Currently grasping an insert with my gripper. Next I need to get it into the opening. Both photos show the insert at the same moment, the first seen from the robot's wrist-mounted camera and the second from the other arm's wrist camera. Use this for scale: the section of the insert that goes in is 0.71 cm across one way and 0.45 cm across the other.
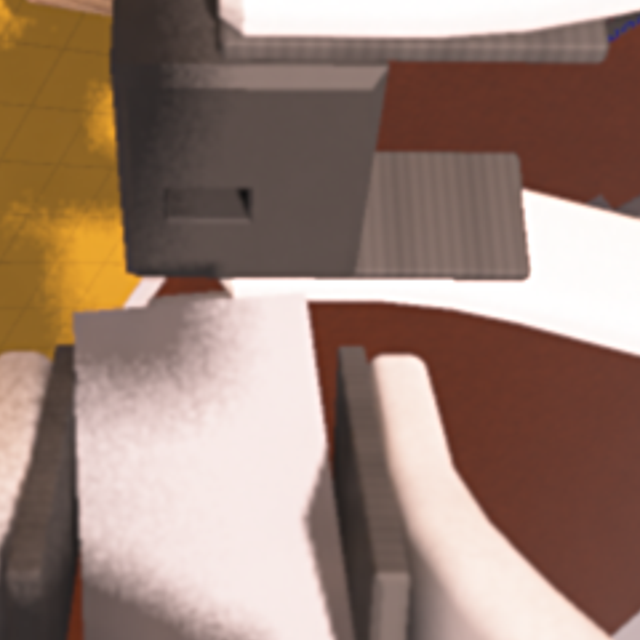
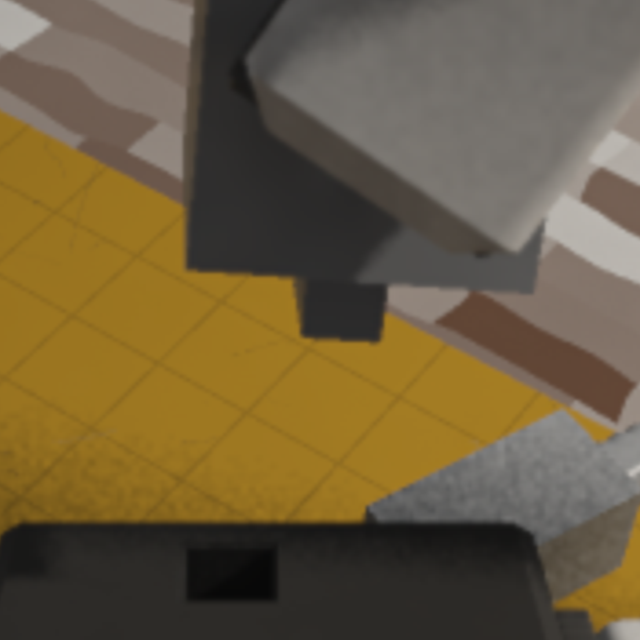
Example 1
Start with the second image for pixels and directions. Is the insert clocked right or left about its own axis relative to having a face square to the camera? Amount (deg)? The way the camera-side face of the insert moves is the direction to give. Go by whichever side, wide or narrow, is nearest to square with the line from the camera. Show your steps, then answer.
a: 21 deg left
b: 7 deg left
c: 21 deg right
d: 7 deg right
Across its leading end, its midline runs from (296, 314) to (375, 319)
Square to the camera, that would run from (296, 312) to (375, 321)
So it's rolled about 7° right
So: d
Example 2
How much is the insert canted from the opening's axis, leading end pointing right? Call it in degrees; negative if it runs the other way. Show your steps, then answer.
Leading end at (335, 316)
10 mm back along its center line: (355, 148)
If it were straight, that would be at (338, 143)
The difference has a component of 16.7 px right
At about 18.34 px/mm, that's 16.7 / 18.34 = 0.9 mm
Its back end leans asin(0.9 / 10) = 5° that way, so its leading end points left
So: -5
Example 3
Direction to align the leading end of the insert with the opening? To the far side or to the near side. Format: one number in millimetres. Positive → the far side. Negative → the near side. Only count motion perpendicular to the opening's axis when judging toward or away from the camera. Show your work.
The second image: leading end at (335, 316), opening at (227, 570)
The first image: leading end at (190, 309), opening at (208, 205)
Let g be the gap along the axis, d the offset away from the second image's camera, and s the offset to the right in the second image
s ≈ 6.2 mm
In the second image it looks 14.4 mm out along the axis: 0.91 g + 0.42 d - 0.01 s = 14.4
In the first image it looks -1.5 mm across the axis (right is positive): -1.0 d = -1.5
Solving: g = 15.2 mm, d = 1.5 mm
So: -1.5
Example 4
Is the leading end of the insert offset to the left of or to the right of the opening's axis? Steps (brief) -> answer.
Leading end at (335, 316), opening at (227, 570)
Gap along the axis ≈ 15.2 mm
Pushed straight in, it lands at (332, 560)
Its miss has a component of 104.6 px right
Scale that way ≈ 16.94 px/mm
Offset = 104.6 / 16.94 = 6.2 mm
So: right
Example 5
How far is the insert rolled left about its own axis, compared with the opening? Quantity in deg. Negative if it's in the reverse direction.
-3
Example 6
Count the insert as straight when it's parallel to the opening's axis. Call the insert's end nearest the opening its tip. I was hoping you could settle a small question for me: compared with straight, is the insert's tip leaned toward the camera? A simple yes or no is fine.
No
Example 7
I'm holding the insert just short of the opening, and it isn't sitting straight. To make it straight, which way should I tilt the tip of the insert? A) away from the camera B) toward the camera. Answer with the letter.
B
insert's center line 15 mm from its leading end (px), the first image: (203, 458)
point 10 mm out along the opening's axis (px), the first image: (207, 295)
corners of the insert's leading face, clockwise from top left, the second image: (292, 290), (369, 295), (381, 344), (299, 339)
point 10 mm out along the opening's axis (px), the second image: (226, 411)
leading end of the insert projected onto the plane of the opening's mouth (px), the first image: (192, 166)
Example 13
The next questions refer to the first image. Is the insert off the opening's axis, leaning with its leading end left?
yes
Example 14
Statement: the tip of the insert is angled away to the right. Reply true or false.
false
